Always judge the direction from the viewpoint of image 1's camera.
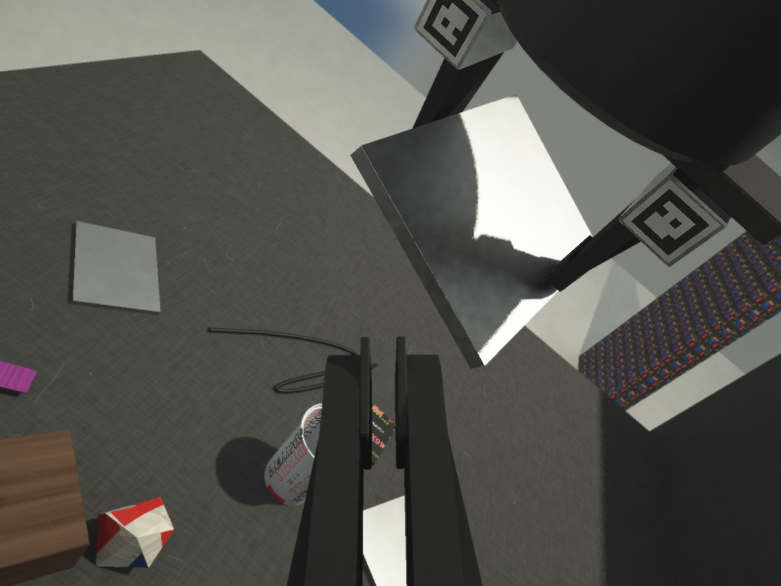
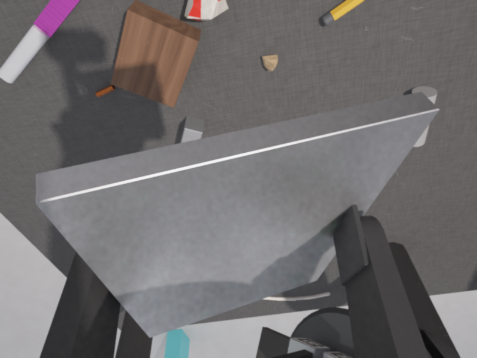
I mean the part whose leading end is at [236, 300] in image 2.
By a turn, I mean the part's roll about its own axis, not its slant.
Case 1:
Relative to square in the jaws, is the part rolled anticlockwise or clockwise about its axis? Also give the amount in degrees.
Clockwise, 18 degrees
